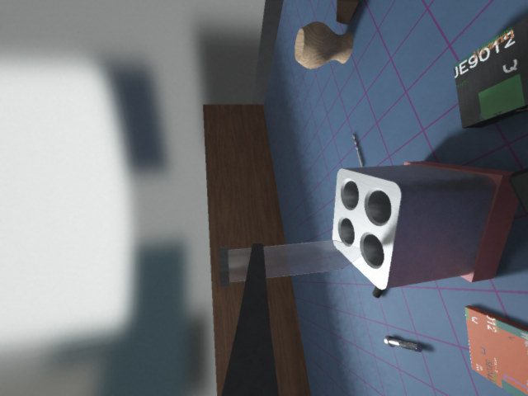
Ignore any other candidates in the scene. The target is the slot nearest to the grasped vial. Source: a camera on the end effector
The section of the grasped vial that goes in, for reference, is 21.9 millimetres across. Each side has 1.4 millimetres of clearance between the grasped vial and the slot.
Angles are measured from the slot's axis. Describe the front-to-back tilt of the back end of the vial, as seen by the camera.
Leaning away from the camera
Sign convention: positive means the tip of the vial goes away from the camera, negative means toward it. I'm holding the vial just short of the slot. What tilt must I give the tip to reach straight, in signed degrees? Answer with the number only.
1.7
